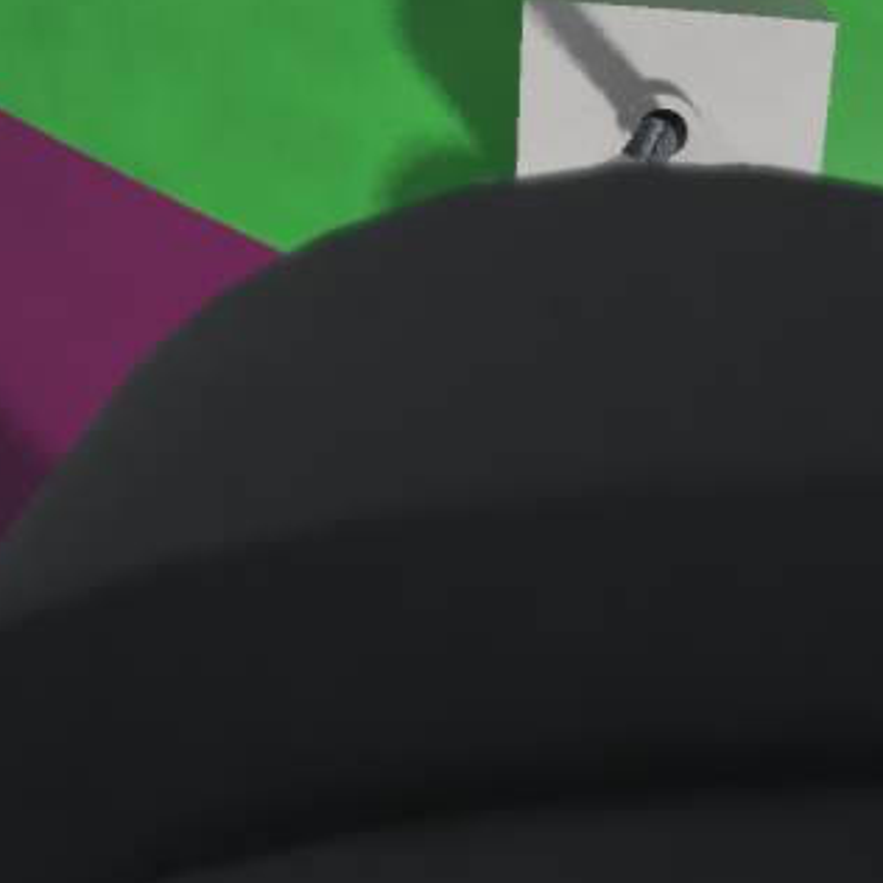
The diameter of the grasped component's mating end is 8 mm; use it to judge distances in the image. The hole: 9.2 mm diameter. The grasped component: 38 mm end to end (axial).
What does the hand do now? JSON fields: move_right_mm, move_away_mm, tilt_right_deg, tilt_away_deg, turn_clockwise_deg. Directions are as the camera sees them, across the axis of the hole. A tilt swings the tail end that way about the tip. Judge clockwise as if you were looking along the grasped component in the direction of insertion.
{"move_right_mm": 1.1, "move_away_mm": -0.6, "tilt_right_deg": 7, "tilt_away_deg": -1, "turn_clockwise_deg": 0}
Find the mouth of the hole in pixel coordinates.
[663, 132]
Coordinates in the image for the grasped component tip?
[655, 139]
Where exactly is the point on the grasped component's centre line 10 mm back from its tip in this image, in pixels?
[646, 155]
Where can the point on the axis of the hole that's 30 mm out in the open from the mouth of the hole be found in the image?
[655, 185]
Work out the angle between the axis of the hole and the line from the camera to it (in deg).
16
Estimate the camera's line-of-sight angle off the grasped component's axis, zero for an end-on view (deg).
19
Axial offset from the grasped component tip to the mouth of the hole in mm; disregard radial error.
3 mm
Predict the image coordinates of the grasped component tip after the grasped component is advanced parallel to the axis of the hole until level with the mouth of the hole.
[656, 134]
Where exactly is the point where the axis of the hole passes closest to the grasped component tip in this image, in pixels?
[662, 137]
